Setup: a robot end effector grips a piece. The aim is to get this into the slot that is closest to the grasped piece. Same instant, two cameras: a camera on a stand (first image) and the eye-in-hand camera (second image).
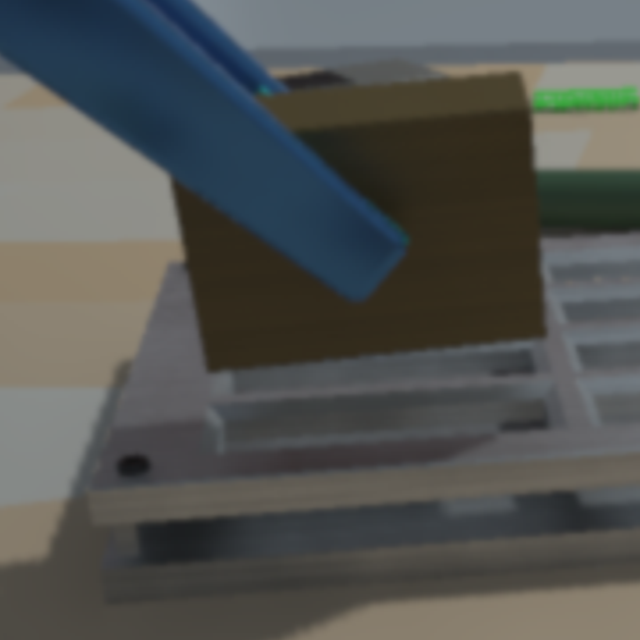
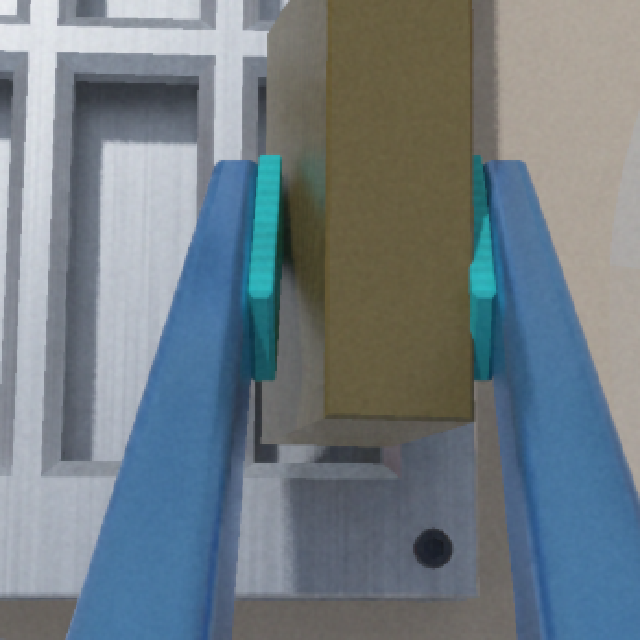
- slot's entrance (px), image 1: (383, 415)
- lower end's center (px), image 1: (377, 332)
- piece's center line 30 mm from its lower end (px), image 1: (351, 132)
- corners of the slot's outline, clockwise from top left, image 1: (221, 408), (542, 386), (553, 424), (212, 448)
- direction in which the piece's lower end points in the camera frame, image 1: [0.05, 0.84, 0.54]
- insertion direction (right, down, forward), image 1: [0.03, 0.91, 0.40]
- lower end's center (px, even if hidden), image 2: (327, 238)
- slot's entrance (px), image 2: (320, 262)
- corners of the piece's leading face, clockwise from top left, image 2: (270, 38), (387, 47), (385, 444), (264, 441)
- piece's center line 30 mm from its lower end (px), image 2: (391, 183)
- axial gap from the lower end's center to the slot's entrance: 13 mm
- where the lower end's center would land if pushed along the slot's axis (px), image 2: (321, 262)
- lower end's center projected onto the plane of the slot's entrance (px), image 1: (384, 416)
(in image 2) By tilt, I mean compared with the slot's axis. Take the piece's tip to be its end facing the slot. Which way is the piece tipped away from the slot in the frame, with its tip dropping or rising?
rising
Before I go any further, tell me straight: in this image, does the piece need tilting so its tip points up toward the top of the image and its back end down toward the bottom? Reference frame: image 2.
No
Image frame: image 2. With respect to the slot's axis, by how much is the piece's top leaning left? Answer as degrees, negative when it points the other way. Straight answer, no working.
-8.8
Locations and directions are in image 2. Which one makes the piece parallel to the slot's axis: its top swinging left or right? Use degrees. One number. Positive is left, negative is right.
8.8
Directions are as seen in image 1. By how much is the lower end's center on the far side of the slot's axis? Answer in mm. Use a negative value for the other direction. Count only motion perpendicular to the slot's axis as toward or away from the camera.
0
